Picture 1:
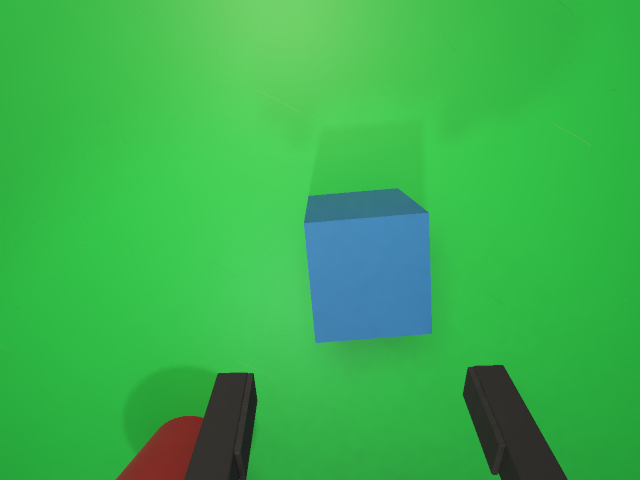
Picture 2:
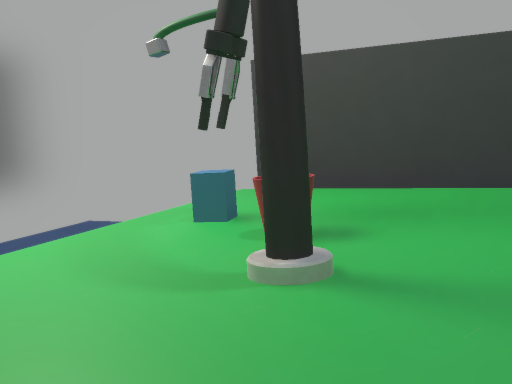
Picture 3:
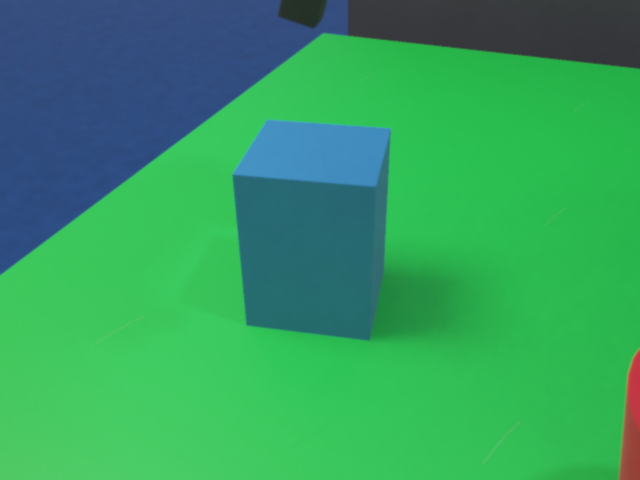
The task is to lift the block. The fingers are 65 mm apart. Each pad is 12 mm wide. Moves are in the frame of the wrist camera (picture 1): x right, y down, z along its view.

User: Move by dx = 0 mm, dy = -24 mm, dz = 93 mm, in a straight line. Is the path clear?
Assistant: No.

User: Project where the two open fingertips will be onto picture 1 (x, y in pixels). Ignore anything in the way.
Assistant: [281, 281] and [406, 277]

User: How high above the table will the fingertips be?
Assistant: 55 mm

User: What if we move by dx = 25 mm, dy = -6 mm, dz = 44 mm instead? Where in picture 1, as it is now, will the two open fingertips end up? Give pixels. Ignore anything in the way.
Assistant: [332, 337] and [491, 332]

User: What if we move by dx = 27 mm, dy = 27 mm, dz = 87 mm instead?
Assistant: [334, 383] and [462, 379]

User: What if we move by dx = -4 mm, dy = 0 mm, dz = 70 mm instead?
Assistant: [268, 337] and [407, 333]

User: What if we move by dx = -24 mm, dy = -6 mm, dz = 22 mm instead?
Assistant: [197, 350] and [377, 345]
